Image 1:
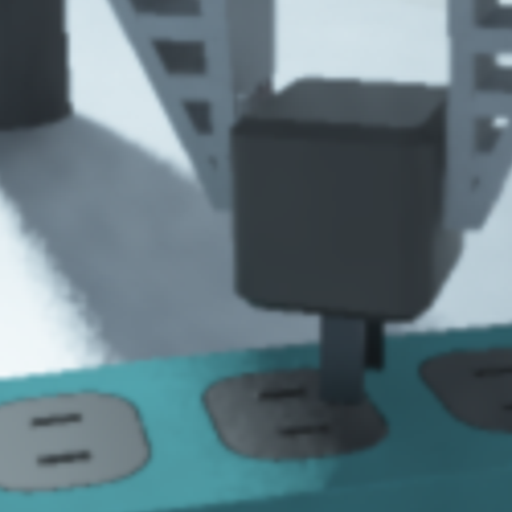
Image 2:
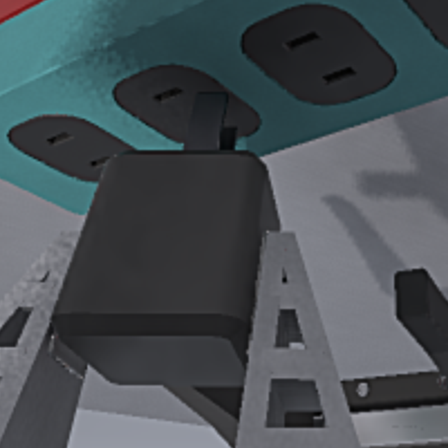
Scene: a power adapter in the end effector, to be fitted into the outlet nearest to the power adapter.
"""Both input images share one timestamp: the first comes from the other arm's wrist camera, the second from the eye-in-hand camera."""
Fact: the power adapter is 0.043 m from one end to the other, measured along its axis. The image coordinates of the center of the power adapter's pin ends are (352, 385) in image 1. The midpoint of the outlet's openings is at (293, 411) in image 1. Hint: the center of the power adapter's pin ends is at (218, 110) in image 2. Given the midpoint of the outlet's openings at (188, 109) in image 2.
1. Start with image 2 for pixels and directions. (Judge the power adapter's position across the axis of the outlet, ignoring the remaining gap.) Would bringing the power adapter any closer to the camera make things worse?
Yes
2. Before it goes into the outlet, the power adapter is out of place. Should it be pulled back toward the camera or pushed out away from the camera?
Pushed out
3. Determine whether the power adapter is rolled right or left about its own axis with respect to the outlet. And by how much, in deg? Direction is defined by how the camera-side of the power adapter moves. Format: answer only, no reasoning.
31 degrees right
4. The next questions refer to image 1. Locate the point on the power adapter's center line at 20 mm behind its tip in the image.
(353, 258)
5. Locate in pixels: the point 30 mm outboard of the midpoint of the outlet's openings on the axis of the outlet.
(290, 217)
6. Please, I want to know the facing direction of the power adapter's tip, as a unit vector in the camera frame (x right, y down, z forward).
[0.03, 0.88, 0.47]
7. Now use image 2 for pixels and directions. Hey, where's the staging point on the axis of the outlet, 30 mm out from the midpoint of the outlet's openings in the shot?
(150, 258)
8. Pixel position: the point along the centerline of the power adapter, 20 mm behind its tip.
(197, 207)
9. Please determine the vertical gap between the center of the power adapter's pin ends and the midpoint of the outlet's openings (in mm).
3.1
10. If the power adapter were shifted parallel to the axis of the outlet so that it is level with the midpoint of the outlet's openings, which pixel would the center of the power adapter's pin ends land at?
(221, 97)
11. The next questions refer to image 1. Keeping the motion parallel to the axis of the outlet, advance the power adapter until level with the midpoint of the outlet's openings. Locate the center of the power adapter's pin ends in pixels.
(352, 404)
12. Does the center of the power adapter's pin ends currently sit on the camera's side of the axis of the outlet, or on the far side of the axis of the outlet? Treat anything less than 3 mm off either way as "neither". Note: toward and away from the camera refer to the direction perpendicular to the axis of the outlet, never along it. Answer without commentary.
neither
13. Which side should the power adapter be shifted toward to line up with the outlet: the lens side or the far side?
the lens side
